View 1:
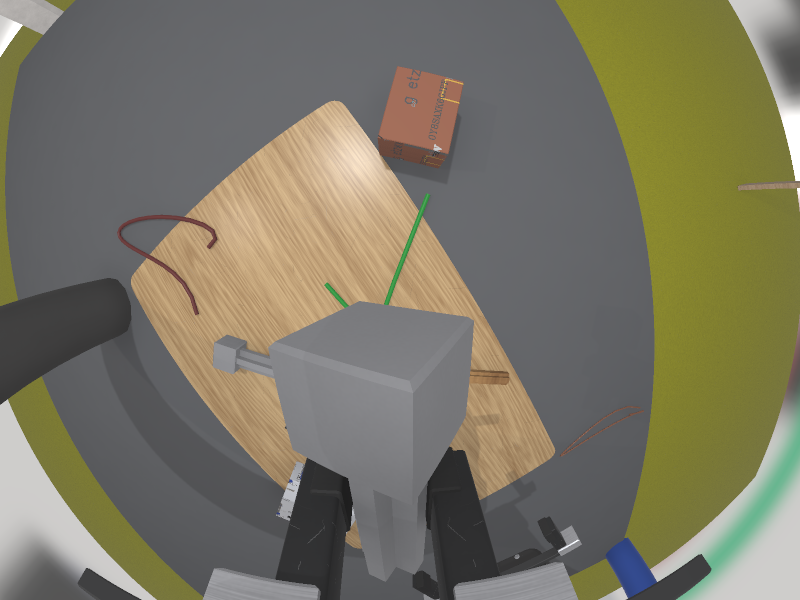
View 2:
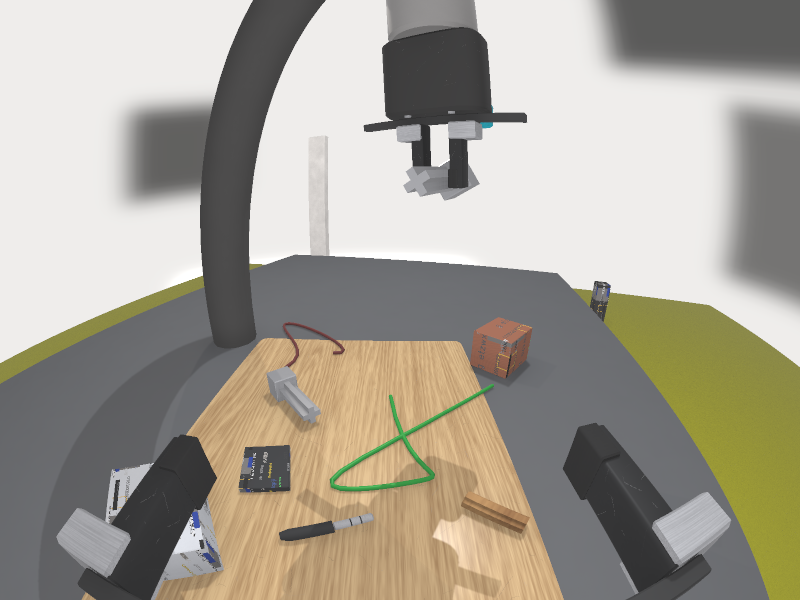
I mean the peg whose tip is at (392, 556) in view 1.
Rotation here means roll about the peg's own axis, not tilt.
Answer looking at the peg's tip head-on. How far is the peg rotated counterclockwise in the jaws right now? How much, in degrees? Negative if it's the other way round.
30
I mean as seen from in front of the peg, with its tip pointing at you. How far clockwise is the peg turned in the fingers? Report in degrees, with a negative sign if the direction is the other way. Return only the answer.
-30
